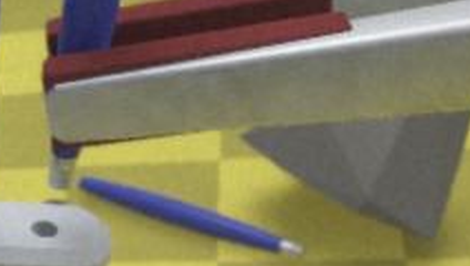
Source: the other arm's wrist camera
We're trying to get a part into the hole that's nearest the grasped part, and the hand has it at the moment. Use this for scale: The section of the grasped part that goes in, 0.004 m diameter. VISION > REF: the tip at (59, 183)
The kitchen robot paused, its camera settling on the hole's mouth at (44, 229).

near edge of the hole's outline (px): (43, 237)
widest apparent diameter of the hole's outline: 27 px
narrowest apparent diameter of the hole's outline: 17 px
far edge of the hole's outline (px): (46, 220)
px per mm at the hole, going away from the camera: 3.9
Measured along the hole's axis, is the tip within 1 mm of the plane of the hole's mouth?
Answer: no
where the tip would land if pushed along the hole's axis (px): (53, 221)
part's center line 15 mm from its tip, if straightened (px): (75, 94)
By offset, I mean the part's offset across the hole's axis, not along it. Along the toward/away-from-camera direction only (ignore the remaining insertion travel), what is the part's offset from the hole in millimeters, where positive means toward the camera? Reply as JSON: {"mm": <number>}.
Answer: {"mm": -2.3}
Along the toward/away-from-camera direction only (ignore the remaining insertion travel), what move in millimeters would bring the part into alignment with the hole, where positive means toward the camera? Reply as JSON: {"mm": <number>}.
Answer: {"mm": 2.3}
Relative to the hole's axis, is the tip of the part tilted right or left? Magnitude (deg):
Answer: 0°
